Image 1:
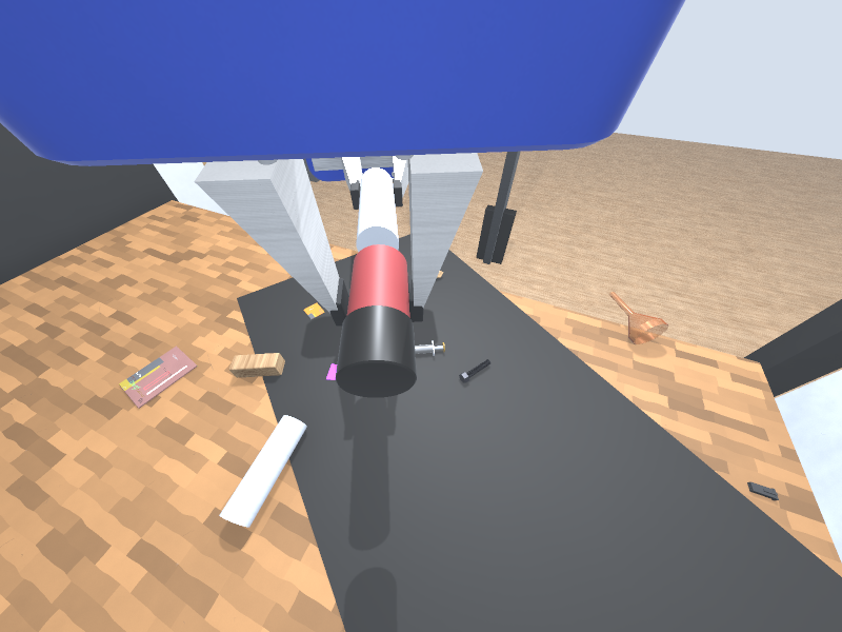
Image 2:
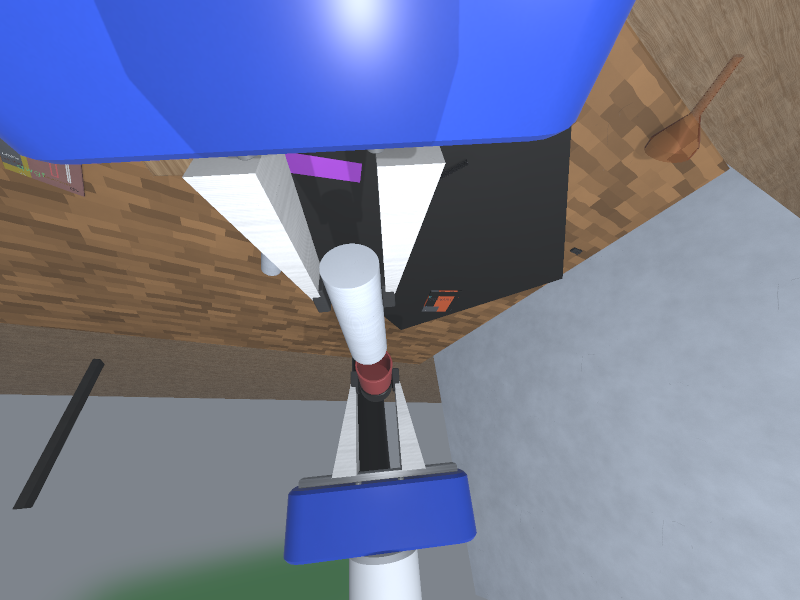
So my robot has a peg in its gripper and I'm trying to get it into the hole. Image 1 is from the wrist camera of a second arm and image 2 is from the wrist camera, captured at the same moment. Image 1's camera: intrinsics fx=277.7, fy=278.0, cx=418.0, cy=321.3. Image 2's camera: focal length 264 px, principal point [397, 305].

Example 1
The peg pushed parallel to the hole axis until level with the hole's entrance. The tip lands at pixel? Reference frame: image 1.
[376, 272]

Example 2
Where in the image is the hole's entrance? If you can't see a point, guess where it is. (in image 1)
[380, 266]

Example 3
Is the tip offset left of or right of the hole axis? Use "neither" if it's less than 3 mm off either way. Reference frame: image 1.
neither

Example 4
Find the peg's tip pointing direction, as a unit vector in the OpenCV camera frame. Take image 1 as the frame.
[0.10, 0.75, -0.65]

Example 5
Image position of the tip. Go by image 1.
[377, 245]

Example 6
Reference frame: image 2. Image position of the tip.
[368, 347]

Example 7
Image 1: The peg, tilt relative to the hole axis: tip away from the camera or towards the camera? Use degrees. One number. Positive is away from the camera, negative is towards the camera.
-3

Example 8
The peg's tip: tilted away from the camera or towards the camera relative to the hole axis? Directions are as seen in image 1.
towards

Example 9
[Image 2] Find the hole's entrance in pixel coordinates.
[373, 363]

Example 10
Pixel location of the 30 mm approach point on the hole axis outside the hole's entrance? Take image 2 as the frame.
[372, 351]

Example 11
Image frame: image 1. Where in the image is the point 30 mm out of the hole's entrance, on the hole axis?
[381, 237]

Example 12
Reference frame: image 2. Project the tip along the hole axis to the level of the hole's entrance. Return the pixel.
[370, 358]

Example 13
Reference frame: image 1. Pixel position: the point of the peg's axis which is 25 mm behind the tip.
[377, 226]

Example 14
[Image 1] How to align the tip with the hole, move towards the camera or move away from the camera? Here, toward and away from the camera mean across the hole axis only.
towards

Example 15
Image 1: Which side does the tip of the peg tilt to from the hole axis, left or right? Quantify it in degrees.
2° right

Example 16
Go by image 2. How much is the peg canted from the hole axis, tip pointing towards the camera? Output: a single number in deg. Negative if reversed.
3

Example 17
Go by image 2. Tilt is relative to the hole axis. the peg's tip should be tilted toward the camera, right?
no

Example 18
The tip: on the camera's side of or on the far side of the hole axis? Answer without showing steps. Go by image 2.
far side

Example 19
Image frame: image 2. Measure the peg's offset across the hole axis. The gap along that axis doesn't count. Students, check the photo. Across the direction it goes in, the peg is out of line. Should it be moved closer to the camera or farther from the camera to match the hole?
Closer
